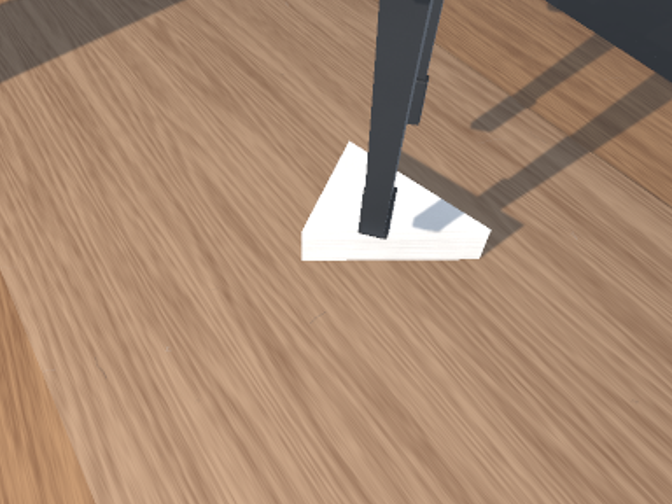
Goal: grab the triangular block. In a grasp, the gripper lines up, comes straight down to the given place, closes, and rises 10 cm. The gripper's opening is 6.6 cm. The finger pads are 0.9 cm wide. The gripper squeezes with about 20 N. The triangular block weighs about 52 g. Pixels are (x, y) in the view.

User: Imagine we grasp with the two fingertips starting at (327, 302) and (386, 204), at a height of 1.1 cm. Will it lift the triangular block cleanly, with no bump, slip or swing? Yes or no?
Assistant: No
